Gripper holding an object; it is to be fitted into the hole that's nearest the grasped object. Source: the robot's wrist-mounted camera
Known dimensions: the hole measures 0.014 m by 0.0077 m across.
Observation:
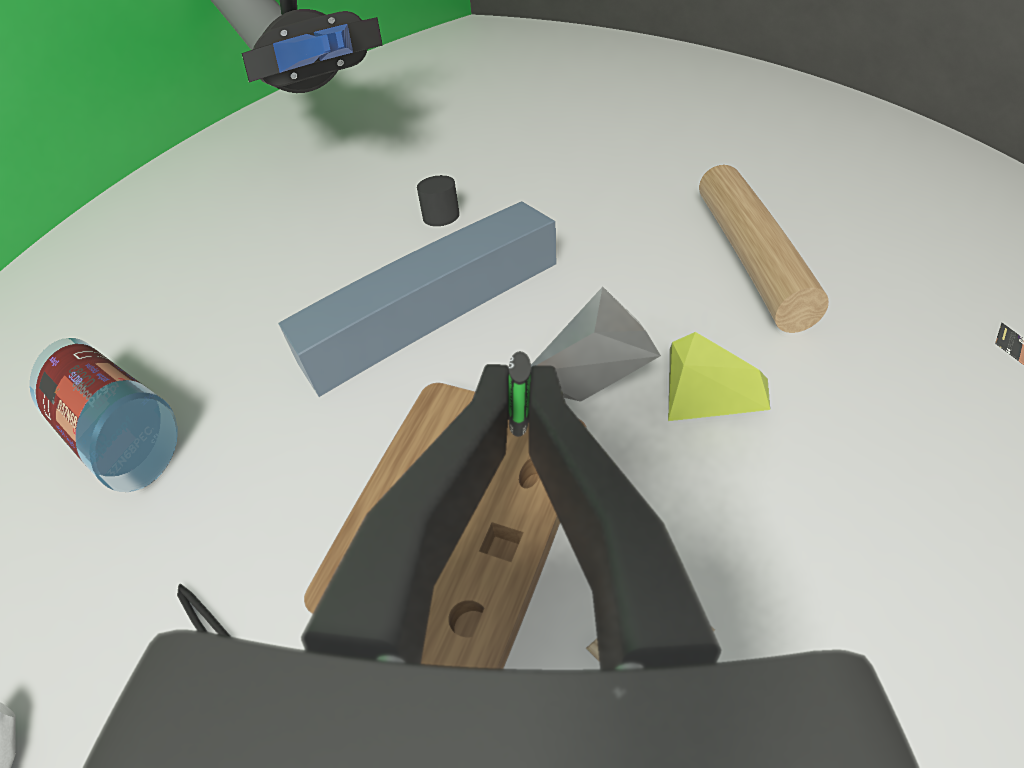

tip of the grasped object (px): (518, 421)
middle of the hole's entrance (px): (530, 472)
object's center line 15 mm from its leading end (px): (519, 392)
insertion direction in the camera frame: [0.06, 0.65, 0.76]
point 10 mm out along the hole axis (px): (529, 457)
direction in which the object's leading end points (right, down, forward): [-0.01, 0.67, 0.74]
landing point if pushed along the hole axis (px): (521, 458)
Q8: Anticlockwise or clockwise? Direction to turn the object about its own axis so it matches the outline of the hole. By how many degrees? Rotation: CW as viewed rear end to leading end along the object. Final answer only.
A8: clockwise, 19 deg
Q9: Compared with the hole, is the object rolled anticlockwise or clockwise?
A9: anticlockwise
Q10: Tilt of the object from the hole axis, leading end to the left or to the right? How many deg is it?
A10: left, 4 deg
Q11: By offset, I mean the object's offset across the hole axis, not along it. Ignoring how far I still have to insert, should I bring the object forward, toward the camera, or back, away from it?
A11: I should bring it forward.
